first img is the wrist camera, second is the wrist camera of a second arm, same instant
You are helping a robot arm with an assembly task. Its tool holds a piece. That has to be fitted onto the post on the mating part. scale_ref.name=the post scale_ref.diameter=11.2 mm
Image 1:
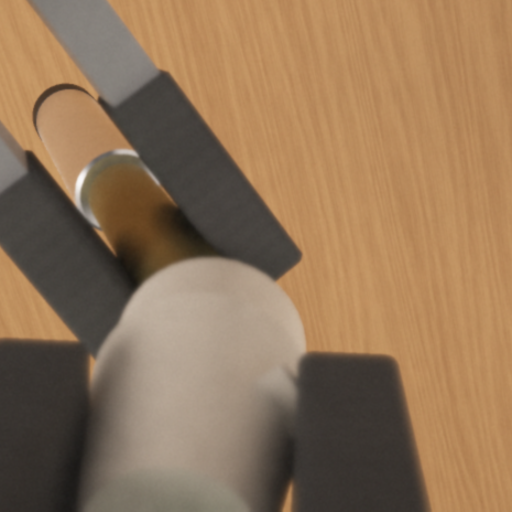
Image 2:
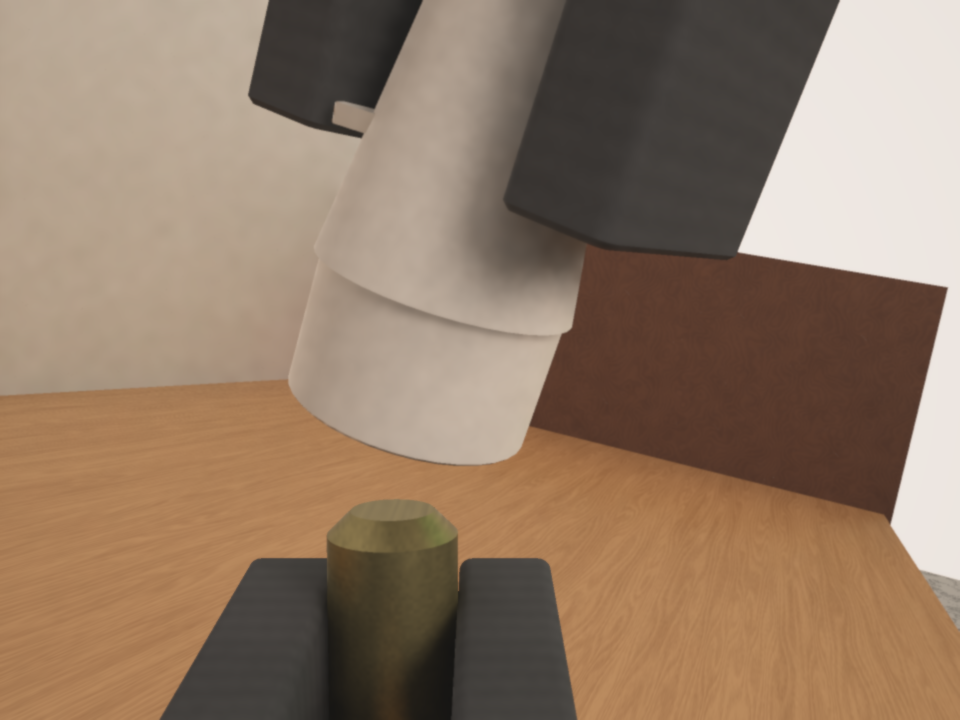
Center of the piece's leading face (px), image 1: (212, 346)
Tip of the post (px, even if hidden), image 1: (204, 312)
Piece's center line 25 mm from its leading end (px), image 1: (183, 480)
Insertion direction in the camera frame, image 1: [-0.35, -0.19, 0.92]
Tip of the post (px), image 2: (392, 509)
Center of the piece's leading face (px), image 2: (407, 407)
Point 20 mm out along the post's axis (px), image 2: (390, 274)
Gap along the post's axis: 9 mm
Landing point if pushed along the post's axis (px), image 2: (407, 512)
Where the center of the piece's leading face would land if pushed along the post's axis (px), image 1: (190, 313)
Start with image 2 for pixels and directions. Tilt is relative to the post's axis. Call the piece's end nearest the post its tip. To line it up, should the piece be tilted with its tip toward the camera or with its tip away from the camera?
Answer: Tilt it 14° with its tip toward the camera.
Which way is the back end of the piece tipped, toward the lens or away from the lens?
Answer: Toward the lens
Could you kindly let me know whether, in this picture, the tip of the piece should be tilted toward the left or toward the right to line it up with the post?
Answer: The tip should be tilted toward the right.
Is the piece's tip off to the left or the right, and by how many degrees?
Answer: The left, 16°
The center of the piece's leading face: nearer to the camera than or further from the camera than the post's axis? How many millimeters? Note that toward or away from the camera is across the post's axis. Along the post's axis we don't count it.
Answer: Nearer, 1 mm
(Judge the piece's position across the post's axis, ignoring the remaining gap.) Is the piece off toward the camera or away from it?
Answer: toward
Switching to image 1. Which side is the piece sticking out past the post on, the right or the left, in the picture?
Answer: left
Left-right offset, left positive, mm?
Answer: 2 mm
